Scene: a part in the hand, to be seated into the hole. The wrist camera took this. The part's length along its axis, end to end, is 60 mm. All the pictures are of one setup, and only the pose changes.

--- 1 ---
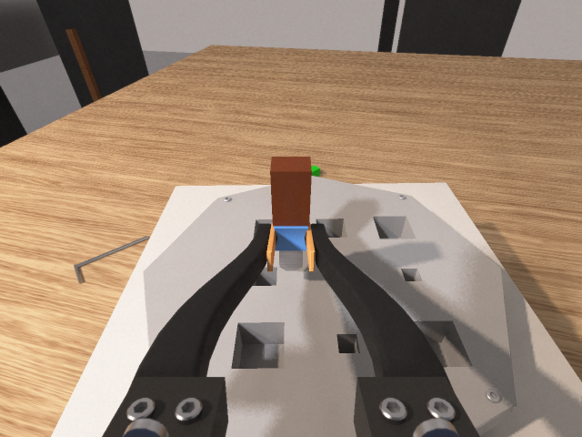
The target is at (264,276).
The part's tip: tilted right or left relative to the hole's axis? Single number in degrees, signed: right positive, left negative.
-1

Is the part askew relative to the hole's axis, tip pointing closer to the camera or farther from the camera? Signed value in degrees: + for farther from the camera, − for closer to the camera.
0
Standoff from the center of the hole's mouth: 9 mm

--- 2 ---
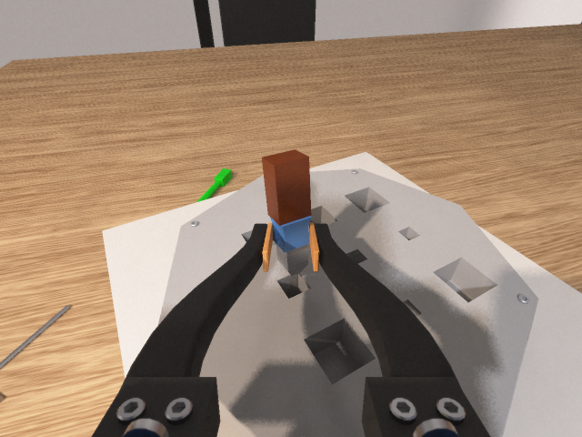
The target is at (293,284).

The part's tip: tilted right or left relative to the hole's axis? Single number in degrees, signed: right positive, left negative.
3

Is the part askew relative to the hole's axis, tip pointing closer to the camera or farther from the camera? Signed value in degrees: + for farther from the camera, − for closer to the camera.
-10
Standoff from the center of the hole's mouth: 5 mm

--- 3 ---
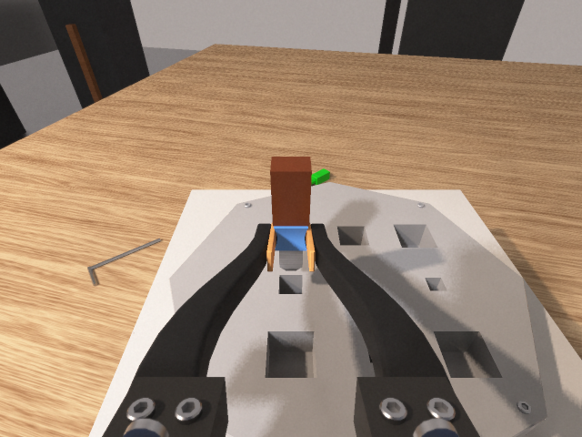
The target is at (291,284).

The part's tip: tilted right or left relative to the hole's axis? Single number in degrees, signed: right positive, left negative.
0

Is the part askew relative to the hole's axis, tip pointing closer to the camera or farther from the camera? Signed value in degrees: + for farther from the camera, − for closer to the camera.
0
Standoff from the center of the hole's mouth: 14 mm

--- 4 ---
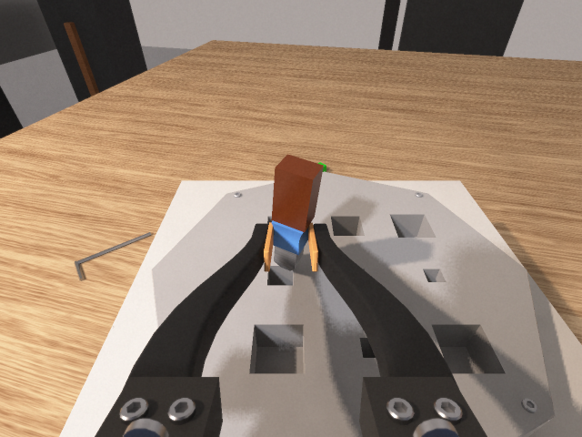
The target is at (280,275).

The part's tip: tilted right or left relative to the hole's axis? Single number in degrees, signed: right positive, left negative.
-5

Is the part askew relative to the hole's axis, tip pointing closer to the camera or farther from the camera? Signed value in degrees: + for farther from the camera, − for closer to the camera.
2
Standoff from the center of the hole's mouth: 2 mm

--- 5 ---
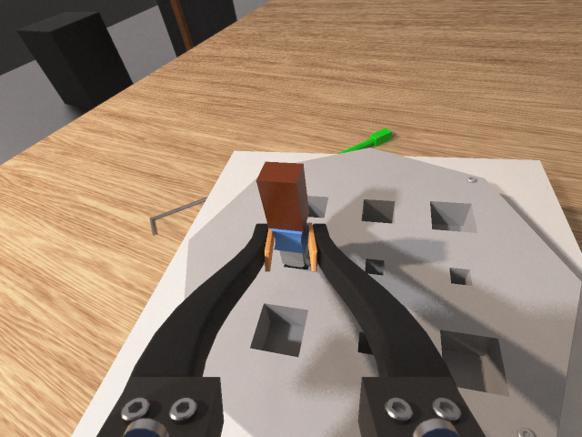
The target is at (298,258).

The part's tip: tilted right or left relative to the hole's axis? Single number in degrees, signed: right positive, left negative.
0

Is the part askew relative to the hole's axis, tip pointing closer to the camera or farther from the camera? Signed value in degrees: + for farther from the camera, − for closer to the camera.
0
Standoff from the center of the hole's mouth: 0 mm

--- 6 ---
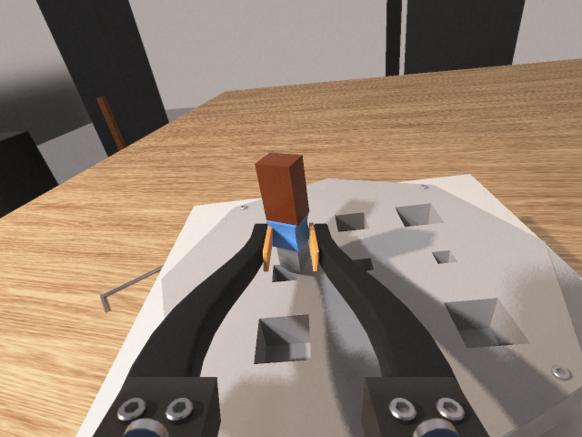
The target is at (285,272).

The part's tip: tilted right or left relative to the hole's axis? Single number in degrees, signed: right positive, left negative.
0

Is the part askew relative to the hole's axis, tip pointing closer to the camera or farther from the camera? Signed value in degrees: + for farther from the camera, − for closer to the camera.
0
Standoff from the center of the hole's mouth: 0 mm

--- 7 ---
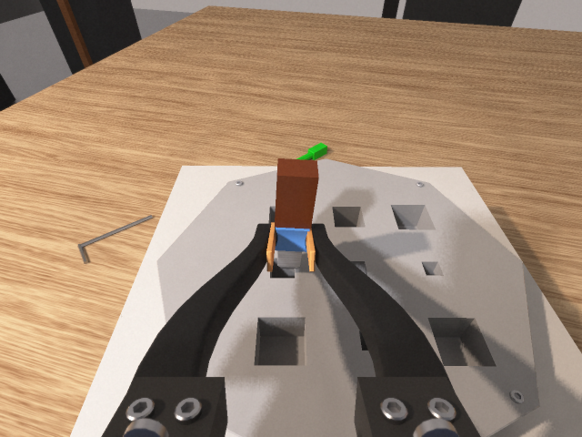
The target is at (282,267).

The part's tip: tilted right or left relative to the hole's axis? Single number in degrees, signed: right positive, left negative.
-4

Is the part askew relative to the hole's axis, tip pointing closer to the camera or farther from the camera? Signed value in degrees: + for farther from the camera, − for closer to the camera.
-1
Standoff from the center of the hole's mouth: 2 mm
